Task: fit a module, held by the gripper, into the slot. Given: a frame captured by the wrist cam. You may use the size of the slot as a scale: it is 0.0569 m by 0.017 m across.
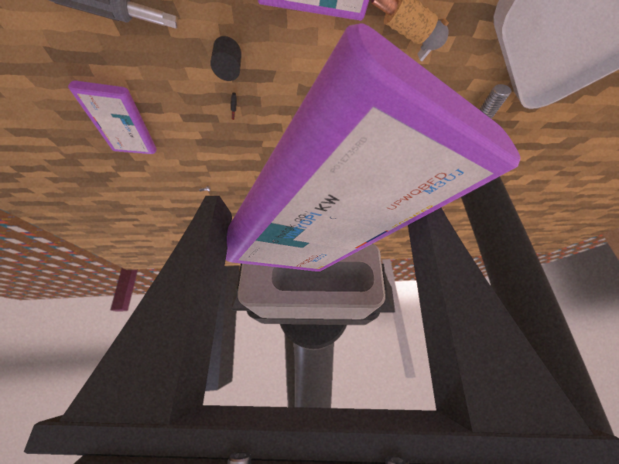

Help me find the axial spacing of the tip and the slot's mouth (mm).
23 mm

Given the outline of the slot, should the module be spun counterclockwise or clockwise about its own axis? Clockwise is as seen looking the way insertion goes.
clockwise

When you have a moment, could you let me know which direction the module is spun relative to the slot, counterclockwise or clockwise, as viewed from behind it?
Counterclockwise

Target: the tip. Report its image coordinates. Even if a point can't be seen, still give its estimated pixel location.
[277, 253]

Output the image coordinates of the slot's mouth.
[322, 276]

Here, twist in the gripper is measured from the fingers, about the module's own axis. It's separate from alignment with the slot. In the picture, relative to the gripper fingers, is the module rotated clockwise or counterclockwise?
It's rotated counterclockwise.

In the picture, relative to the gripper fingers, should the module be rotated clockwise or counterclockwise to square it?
It should be rotated clockwise.

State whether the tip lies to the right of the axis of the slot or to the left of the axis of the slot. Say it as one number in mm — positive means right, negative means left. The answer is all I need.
-21

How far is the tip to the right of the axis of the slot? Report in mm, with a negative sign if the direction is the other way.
-21

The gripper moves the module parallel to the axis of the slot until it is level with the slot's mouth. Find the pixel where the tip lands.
[283, 269]

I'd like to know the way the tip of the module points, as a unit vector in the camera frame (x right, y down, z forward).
[-0.51, 0.41, 0.76]

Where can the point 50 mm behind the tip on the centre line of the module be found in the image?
[338, 202]

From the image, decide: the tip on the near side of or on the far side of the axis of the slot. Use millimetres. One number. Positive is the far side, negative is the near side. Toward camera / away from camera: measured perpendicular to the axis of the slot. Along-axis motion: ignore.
+8

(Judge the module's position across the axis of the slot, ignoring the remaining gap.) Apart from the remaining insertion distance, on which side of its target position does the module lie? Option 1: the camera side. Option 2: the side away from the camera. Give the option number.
2

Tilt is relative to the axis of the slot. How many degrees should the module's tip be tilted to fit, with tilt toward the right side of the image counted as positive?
31°

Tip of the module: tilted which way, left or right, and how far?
31° to the left
